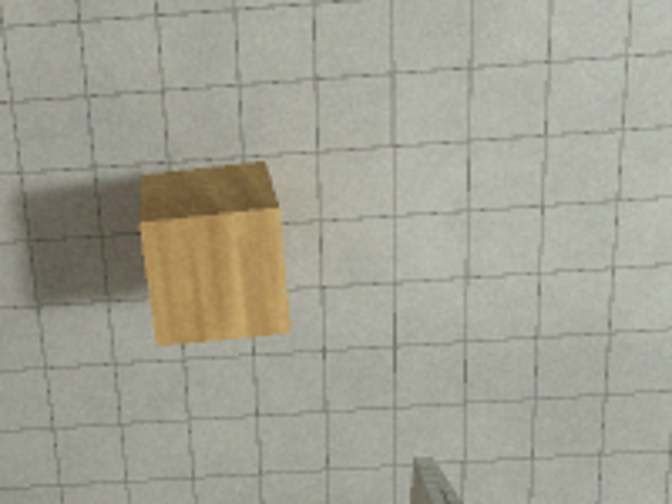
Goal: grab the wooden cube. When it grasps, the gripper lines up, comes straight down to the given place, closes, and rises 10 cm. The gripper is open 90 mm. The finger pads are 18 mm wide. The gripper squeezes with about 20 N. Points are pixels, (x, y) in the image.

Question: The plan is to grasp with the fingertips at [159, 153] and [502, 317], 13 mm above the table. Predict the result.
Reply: A finger catches its edge, and pushes it aside.
